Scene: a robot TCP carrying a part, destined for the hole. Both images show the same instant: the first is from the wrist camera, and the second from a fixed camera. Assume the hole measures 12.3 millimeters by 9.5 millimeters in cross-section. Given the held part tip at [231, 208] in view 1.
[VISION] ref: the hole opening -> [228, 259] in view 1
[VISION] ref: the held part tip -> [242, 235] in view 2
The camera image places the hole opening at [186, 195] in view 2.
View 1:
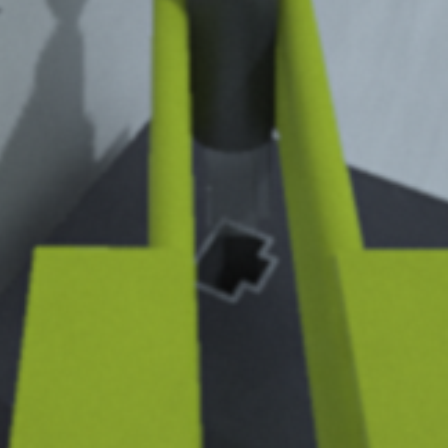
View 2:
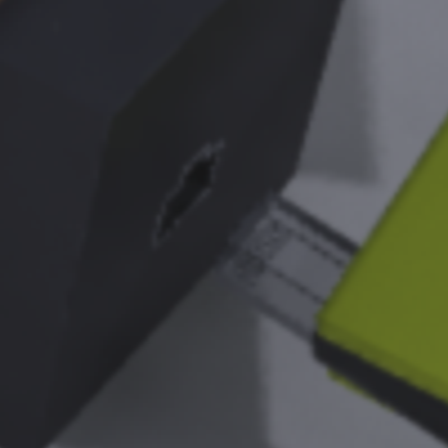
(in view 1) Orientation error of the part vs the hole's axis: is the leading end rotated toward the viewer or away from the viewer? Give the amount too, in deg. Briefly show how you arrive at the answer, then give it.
Leading end at [231, 208]
30 mm back along its center line: [230, 28]
If it were straight, that would be at [238, 39]
The difference has a component of 10.8 px away from the viewer
At about 4.43 px/mm, that's 10.8 / 4.43 = 2.4 mm
Its rear end leans asin(2.4 / 30) = 5° that way, so its leading end points toward the viewer
So: Toward, 5 deg

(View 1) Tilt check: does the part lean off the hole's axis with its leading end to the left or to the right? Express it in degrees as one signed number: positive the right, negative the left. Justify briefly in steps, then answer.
Leading end at [231, 208]
30 mm back along its center line: [230, 28]
If it were straight, that would be at [238, 39]
The difference has a component of 8.5 px to the left
At about 7.43 px/mm, that's 8.5 / 7.43 = 1.1 mm
Its rear end leans asin(1.1 / 30) = 2° that way, so its leading end points to the right
So: 2

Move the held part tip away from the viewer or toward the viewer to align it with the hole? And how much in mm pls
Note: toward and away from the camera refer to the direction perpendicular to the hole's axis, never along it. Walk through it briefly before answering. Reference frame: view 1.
View 1: leading end at [231, 208], hole at [228, 259]
View 2: leading end at [242, 235], hole at [186, 195]
Let g be the gap along the axis, d the offset away from view 1's camera, and s the offset to the right in view 1
s ≈ 0.1 mm
In view 1 it looks 6.8 mm out along the axis: 0.69 g + 0.72 d = 6.8
In view 2 it looks 8.1 mm out along the axis: 0.97 g - 0.09 d - 0.24 s = 8.1
Solving: g = 8.5 mm, d = 1.3 mm
So: Toward, 1.3 mm

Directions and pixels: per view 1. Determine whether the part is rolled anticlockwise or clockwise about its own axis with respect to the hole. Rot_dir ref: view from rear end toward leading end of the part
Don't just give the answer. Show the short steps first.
Across its leading end, its midline runs from [200, 209] to [261, 208]
Matched to the hole, that would run from [204, 199] to [259, 218]
So it's rolled about 29° anticlockwise
So: Anticlockwise
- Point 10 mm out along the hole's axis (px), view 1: [230, 207]
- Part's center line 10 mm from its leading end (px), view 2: [311, 280]
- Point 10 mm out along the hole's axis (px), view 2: [259, 233]
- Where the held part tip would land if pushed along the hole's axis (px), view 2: [180, 203]
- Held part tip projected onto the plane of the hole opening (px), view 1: [229, 252]
